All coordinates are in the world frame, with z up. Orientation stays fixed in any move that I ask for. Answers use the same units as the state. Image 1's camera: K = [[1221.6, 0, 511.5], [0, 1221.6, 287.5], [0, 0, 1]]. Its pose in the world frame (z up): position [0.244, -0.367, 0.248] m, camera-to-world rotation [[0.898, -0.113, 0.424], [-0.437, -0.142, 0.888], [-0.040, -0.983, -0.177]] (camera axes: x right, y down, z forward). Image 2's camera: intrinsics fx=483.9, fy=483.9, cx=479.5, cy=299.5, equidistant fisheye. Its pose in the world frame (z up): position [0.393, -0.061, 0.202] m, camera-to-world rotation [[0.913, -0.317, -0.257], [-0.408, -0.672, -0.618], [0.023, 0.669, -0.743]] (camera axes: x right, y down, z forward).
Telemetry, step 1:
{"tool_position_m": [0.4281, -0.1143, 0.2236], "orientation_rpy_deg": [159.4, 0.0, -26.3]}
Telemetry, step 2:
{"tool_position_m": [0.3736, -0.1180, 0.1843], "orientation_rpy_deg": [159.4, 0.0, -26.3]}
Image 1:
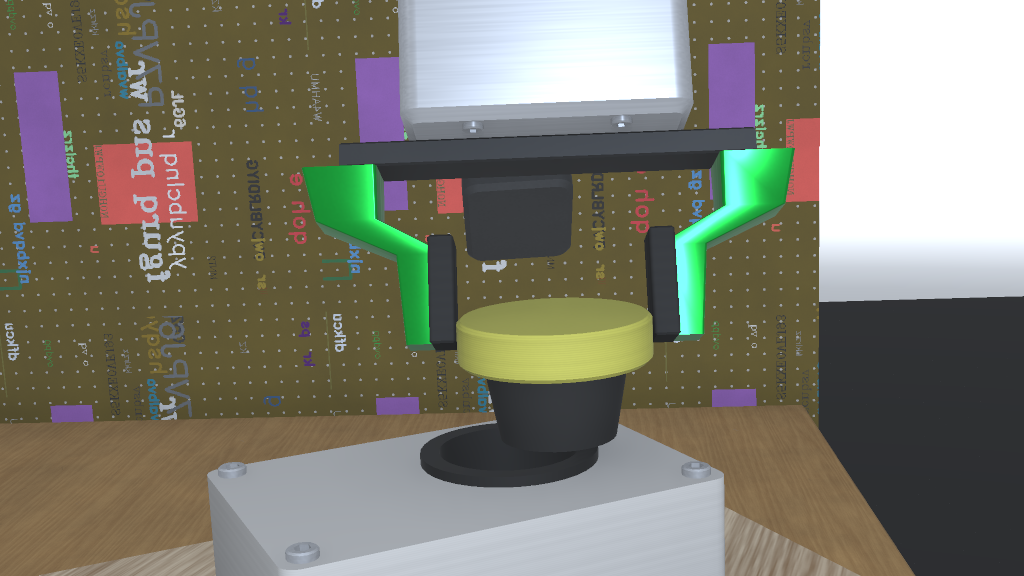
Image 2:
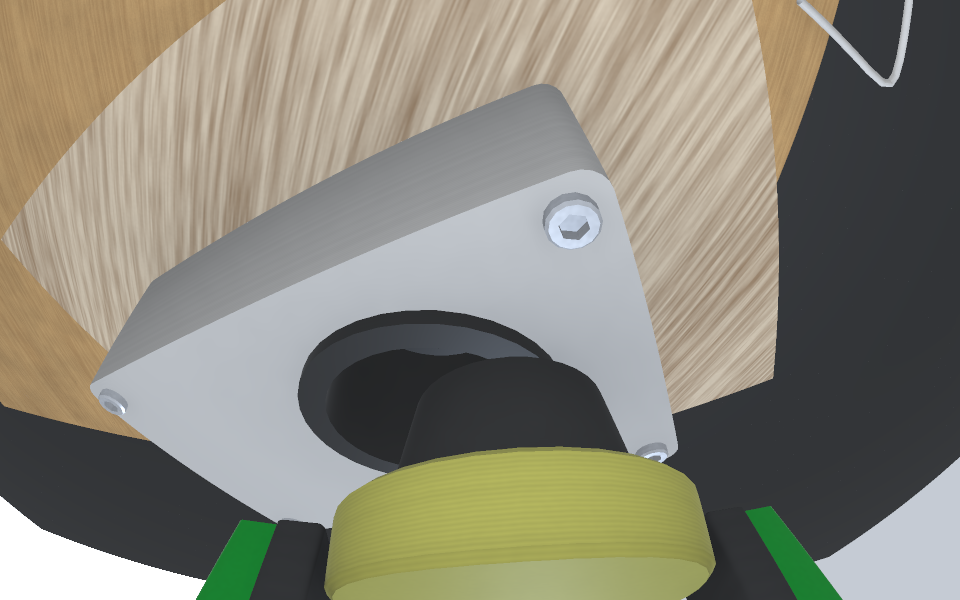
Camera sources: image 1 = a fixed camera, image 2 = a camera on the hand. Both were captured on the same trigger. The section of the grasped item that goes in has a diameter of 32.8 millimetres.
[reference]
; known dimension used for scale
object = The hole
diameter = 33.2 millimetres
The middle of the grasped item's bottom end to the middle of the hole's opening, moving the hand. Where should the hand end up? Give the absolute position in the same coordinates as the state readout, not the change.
[0.3615, -0.1156, 0.1824]

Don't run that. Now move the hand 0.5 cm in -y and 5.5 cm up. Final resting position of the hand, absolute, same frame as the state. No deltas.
[0.3736, -0.1230, 0.2393]
